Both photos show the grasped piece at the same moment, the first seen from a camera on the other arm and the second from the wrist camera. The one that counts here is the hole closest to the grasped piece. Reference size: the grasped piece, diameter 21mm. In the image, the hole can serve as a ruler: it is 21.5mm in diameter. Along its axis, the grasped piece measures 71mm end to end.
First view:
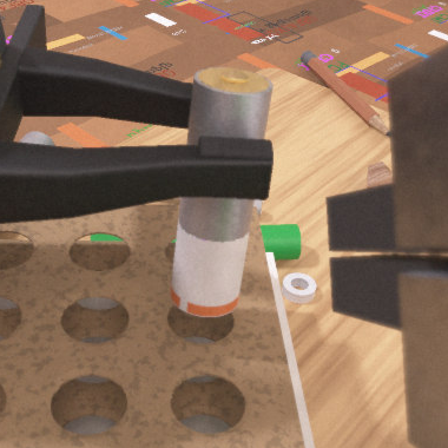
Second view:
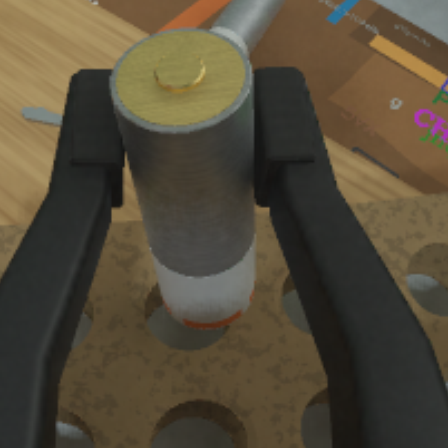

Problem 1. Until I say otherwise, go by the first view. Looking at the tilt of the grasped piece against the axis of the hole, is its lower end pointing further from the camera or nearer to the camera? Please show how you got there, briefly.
Lower end at (204, 297)
50 mm back along its center line: (224, 149)
If it were straight, that would be at (217, 160)
The difference has a component of 13.7 px further from the camera
At about 1.95 px/mm, that's 13.7 / 1.95 = 7.0 mm
Its top leans asin(7.0 / 50) = 8° that way, so its lower end points nearer to the camera
=> nearer
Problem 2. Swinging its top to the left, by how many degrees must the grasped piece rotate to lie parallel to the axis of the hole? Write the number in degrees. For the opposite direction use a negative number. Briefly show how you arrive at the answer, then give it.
Lower end at (204, 297)
50 mm back along its center line: (224, 149)
If it were straight, that would be at (217, 160)
The difference has a component of 5.8 px to the right
At about 3.68 px/mm, that's 5.8 / 3.68 = 1.6 mm
Its top leans asin(1.6 / 50) = 2° that way, so its lower end points to the left
=> +2
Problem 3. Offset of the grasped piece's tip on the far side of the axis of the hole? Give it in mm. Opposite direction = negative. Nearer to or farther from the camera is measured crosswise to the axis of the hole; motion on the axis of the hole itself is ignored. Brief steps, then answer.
The first view: lower end at (204, 297), hole at (200, 317)
The second view: lower end at (208, 288), hole at (189, 308)
Let g be the gap along the axis, d the offset away from the first view's camera, and s the offset to the right in the first view
s ≈ 0.4 mm
In the first view it looks 6.0 mm out along the axis: 0.72 g + 0.7 d = 6.0
In the second view it looks 3.4 mm across the axis (right is positive): -0.99 d - 0.11 s = 3.4
Solving: g = 11.7 mm, d = -3.5 mm
=> -3.5
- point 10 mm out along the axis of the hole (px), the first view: (203, 294)
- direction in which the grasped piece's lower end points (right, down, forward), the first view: [-0.11, 0.87, 0.49]
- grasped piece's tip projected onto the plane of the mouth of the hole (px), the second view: (203, 307)
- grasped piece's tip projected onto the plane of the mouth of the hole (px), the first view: (201, 324)
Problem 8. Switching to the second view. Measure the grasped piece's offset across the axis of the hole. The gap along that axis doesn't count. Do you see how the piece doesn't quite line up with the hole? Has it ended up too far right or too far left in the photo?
It's ended up too far right.
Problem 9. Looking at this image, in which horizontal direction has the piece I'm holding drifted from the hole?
To the right.
